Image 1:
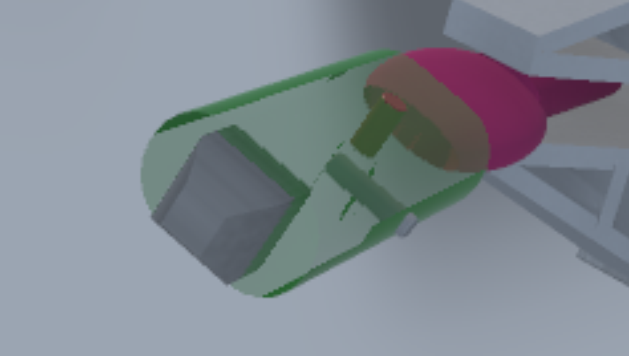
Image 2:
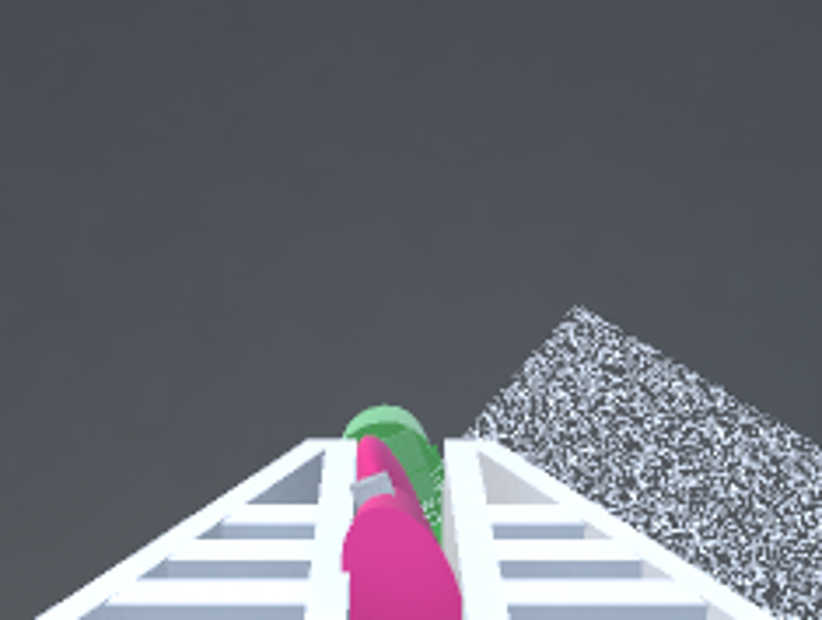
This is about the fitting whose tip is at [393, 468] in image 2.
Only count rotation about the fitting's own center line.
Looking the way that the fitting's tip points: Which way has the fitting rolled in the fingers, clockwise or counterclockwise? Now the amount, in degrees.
21° counterclockwise
